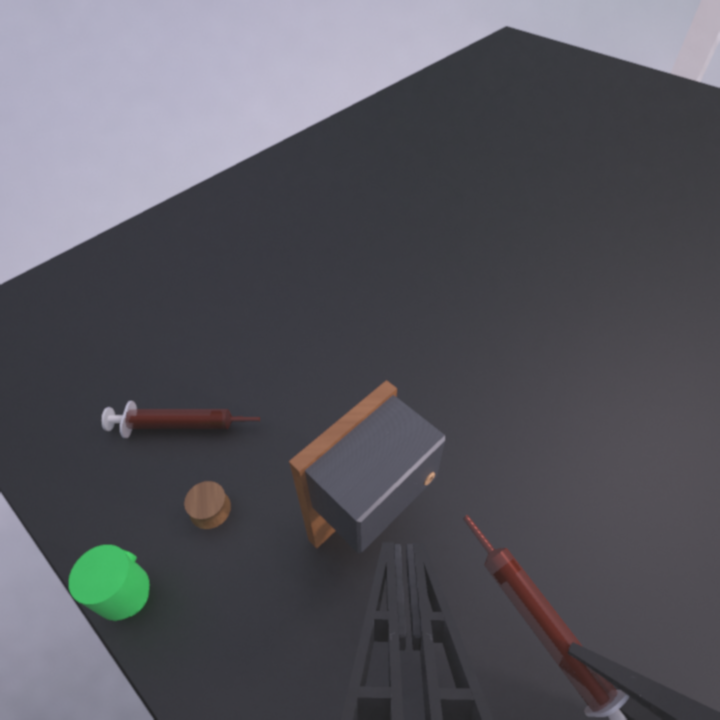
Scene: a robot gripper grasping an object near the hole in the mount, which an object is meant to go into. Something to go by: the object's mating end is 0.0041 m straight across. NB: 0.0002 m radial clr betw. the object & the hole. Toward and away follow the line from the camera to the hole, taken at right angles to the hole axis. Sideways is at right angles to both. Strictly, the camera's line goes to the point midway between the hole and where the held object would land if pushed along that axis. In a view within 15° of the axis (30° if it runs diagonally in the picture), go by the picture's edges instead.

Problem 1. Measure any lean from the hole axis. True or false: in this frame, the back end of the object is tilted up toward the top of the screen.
False
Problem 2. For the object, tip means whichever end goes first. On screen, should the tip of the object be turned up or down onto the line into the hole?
down
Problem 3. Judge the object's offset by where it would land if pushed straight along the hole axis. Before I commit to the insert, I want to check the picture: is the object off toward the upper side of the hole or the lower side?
It's off toward the lower side in the picture.
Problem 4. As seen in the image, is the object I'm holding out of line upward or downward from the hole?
downward
